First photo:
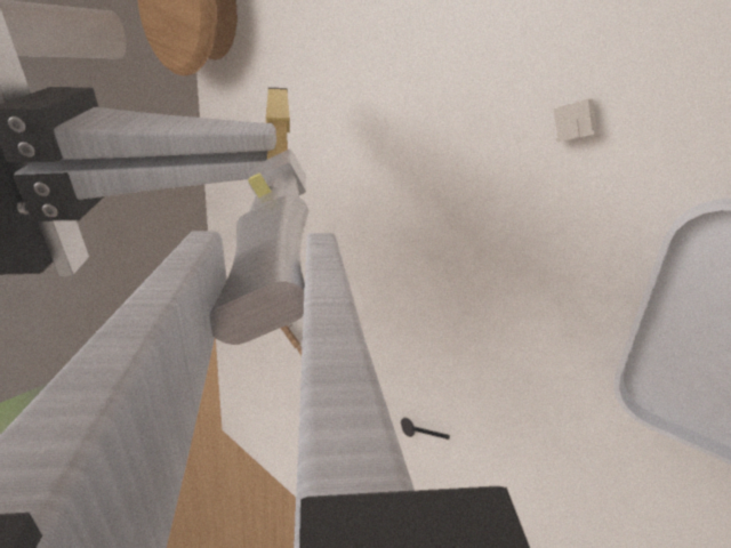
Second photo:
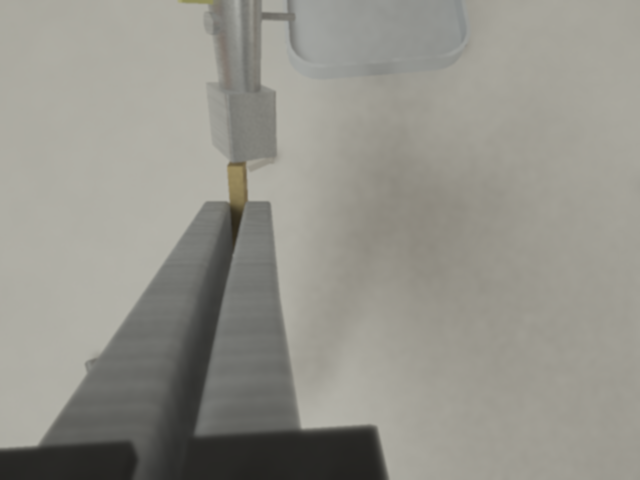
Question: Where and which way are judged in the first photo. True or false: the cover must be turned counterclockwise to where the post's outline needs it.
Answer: False

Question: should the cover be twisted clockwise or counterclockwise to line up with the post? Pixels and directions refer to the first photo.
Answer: clockwise

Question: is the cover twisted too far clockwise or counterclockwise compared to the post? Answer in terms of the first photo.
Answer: counterclockwise

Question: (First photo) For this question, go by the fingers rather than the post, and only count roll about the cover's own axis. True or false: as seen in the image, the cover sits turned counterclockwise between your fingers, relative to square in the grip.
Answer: True

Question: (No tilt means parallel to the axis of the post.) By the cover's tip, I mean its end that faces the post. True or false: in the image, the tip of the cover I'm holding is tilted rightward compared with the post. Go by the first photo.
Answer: True

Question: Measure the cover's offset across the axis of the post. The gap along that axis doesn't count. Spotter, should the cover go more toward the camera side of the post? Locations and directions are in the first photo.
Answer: Yes

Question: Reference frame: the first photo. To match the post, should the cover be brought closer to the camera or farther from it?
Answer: Closer

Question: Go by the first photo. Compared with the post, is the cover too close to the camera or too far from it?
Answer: Too far
